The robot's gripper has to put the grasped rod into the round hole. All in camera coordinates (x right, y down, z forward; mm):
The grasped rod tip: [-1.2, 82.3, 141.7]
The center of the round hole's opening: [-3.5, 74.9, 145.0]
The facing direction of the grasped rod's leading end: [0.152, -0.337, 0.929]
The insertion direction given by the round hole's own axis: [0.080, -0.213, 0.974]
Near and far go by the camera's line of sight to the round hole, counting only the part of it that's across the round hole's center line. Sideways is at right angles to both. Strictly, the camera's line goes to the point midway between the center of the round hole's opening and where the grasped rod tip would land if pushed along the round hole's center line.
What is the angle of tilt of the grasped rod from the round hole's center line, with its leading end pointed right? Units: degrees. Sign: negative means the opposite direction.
3

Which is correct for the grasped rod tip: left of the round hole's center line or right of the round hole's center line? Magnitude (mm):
right, 3.3 mm

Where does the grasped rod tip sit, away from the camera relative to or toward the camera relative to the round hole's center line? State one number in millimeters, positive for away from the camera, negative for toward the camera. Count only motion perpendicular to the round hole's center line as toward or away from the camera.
6.2

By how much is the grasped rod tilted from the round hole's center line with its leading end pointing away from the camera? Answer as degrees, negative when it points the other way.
-8
